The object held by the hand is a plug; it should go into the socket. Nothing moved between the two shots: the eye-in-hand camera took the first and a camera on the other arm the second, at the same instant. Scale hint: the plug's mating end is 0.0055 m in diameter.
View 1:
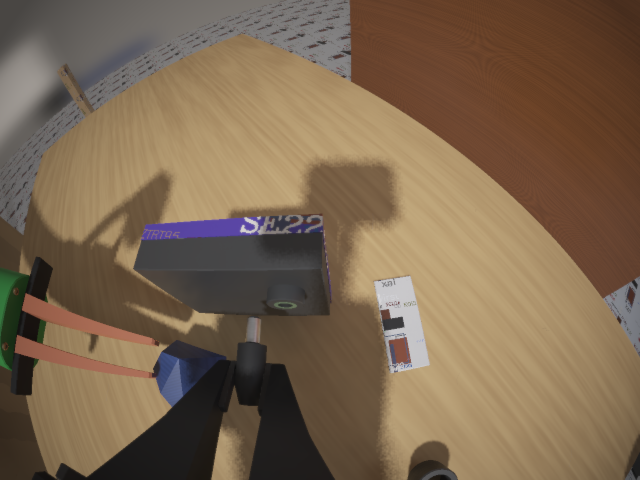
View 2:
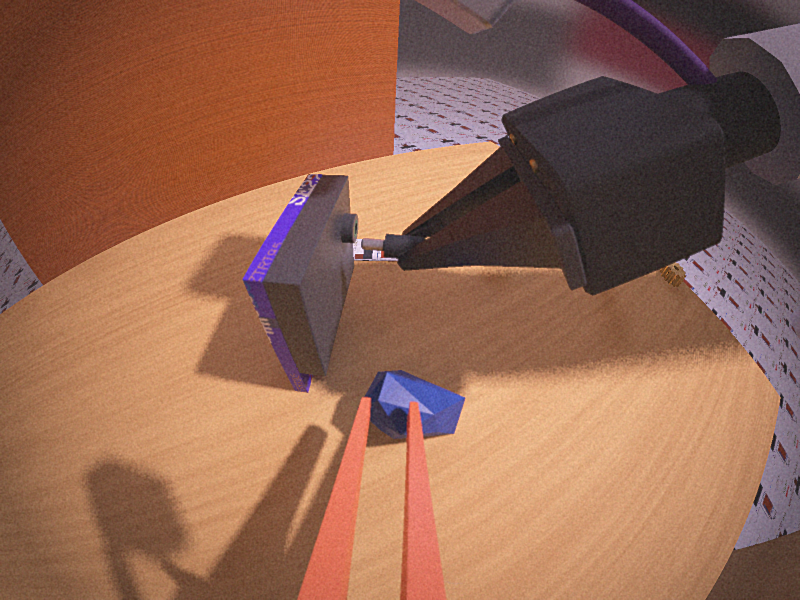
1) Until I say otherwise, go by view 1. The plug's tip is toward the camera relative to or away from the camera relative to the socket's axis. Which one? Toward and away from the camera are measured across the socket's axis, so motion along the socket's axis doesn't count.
Away
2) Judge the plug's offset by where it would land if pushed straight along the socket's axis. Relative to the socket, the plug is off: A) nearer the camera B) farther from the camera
B
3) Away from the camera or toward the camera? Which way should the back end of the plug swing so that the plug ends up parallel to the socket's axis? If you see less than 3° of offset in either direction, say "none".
none
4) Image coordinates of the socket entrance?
(285, 305)
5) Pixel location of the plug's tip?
(254, 317)
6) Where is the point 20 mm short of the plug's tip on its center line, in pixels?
(250, 368)
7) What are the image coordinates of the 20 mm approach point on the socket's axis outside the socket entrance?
(283, 356)
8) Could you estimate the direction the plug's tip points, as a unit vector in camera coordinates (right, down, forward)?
[0.01, -0.87, 0.50]
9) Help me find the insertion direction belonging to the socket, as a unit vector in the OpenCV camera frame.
[0.00, -0.87, 0.50]
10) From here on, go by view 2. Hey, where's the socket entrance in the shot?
(355, 228)
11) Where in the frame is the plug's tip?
(361, 243)
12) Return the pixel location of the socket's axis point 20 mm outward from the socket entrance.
(396, 231)
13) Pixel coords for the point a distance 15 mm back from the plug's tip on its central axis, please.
(393, 246)
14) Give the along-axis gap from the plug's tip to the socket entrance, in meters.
0.0051
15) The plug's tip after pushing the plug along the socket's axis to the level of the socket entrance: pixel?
(350, 242)
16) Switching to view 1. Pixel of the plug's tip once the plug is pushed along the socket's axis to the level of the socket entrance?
(255, 304)
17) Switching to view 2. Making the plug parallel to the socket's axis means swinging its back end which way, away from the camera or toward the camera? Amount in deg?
0.5° away
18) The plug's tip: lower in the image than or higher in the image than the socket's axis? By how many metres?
0.0069 m lower
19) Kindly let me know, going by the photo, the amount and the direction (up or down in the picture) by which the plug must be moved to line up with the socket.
Up, 6.9 mm
